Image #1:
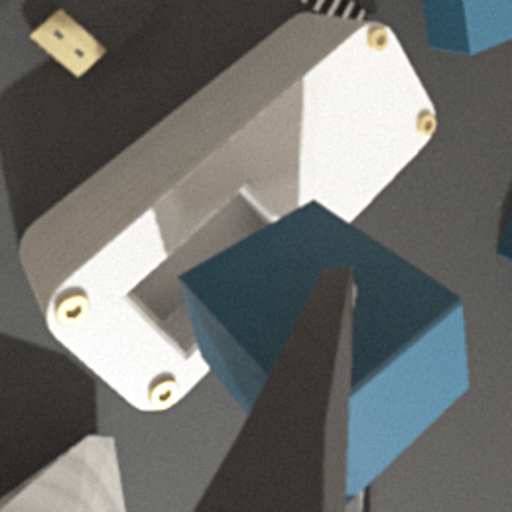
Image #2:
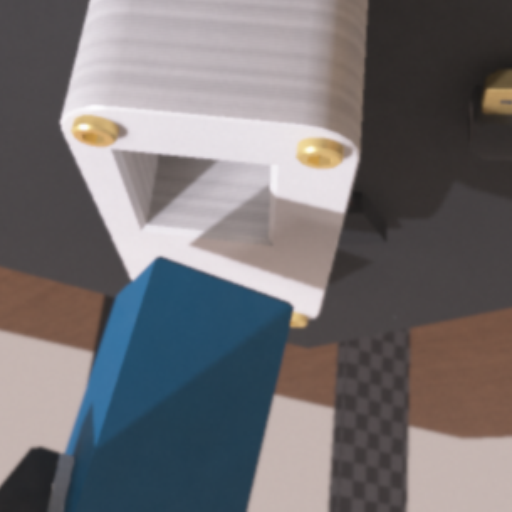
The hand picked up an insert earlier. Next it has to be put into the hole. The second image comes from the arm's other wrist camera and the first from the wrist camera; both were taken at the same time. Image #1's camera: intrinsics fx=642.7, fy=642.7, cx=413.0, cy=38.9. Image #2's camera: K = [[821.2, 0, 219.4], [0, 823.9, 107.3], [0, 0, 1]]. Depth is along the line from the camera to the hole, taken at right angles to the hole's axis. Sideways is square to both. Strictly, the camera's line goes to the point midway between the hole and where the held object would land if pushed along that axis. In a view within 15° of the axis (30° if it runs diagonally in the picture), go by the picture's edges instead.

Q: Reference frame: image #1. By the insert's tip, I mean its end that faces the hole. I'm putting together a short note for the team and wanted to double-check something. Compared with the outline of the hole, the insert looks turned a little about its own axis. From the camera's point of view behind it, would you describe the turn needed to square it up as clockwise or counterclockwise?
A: Counterclockwise
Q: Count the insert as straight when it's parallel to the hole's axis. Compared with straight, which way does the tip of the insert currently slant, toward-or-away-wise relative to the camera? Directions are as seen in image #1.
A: Toward the camera
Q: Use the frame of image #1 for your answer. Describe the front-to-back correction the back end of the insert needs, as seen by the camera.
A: Leaning toward the camera
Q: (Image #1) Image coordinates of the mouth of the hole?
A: (218, 268)
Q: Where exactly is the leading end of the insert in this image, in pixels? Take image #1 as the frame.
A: (258, 273)
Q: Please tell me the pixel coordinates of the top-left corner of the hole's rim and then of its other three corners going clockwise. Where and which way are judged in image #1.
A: (126, 295), (248, 184), (295, 246), (187, 355)
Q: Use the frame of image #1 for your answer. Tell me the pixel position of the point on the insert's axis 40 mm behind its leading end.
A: (376, 380)
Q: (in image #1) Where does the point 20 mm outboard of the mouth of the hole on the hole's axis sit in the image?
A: (256, 305)
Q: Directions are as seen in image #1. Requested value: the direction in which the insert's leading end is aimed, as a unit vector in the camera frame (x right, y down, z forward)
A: [-0.68, -0.21, 0.70]
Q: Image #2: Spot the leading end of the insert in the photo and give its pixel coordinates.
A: (198, 297)
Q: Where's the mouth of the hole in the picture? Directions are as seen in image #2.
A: (200, 202)
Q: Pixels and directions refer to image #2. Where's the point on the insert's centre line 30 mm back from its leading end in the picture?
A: (140, 497)
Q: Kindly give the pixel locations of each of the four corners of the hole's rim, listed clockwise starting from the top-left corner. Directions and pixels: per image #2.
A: (118, 152), (270, 167), (268, 243), (145, 230)
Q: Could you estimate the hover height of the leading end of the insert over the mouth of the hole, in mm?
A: 14.2 mm
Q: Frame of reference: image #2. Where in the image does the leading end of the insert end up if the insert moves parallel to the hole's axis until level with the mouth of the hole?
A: (209, 213)
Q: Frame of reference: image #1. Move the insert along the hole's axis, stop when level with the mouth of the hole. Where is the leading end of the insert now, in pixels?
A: (231, 249)
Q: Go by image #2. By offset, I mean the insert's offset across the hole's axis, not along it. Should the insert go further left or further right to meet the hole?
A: left
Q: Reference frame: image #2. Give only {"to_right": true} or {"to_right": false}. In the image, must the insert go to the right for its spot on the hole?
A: {"to_right": false}
